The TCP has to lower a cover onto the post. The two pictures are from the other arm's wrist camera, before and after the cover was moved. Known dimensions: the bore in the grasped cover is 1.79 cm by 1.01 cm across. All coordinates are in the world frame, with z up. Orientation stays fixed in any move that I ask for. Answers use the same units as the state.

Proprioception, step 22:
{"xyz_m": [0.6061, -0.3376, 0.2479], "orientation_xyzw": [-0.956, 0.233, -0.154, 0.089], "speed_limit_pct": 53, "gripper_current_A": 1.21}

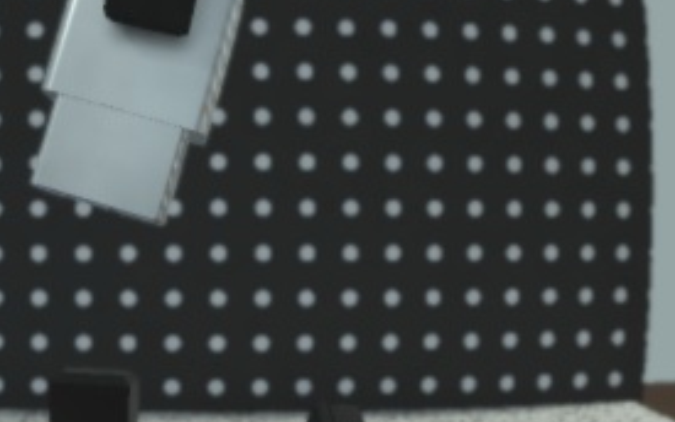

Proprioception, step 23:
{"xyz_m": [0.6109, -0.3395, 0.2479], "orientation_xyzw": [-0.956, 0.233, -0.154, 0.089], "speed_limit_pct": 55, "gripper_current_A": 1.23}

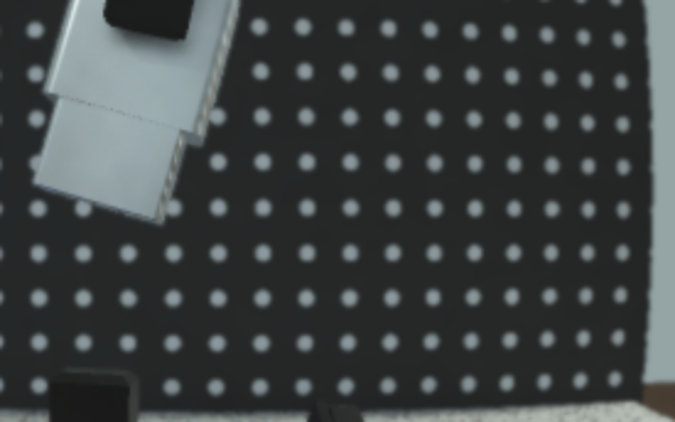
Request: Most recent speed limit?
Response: 55%
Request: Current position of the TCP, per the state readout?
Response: [0.6109, -0.3395, 0.2479]
